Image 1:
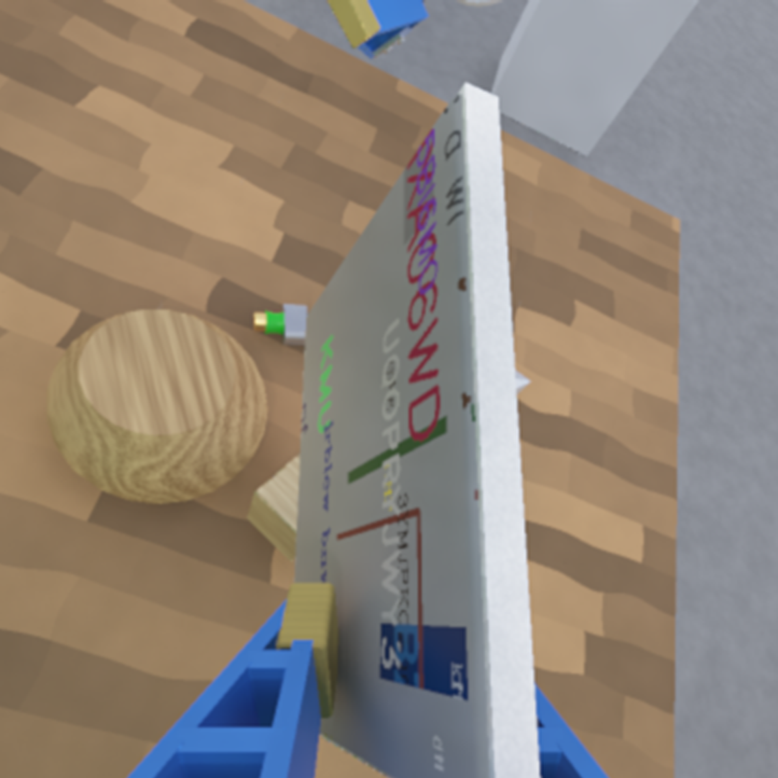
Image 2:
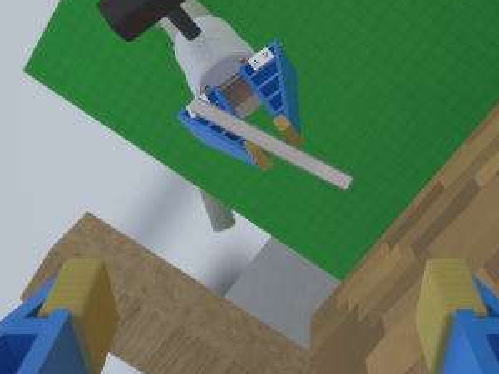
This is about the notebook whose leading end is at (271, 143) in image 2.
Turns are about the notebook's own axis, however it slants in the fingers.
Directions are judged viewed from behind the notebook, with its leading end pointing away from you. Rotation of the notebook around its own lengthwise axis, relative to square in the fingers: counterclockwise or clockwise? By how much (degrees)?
26° clockwise
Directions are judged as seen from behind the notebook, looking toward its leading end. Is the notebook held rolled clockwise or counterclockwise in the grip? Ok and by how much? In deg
26° clockwise
